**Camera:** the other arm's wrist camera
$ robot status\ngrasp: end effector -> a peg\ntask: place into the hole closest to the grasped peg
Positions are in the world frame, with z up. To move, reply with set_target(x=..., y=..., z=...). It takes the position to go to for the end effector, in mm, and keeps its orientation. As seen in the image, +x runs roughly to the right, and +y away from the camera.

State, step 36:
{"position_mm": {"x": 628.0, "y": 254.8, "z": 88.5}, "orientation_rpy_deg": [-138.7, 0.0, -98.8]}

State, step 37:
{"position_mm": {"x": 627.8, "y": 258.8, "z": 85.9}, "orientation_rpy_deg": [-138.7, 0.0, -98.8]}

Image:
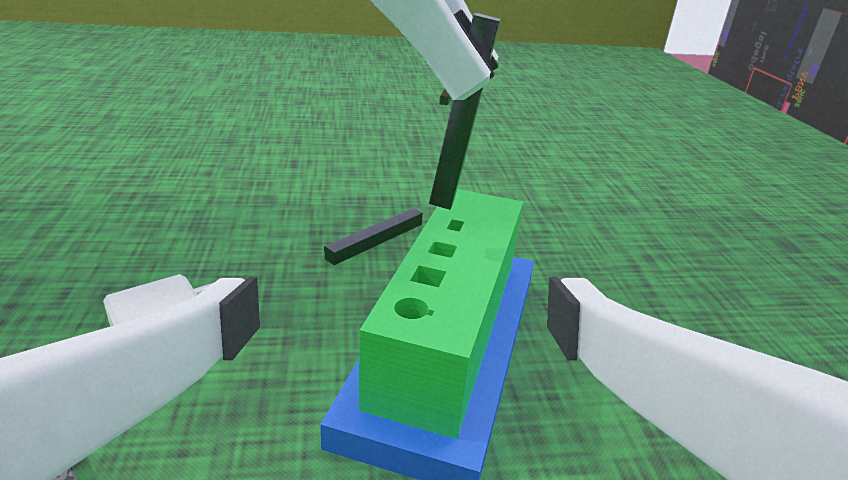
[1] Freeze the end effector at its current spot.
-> set_target(x=627.8, y=258.8, z=85.9)
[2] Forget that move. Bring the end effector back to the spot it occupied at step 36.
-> set_target(x=628.0, y=254.8, z=88.5)
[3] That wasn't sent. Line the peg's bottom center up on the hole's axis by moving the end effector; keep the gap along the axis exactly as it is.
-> set_target(x=630.0, y=261.9, z=85.9)
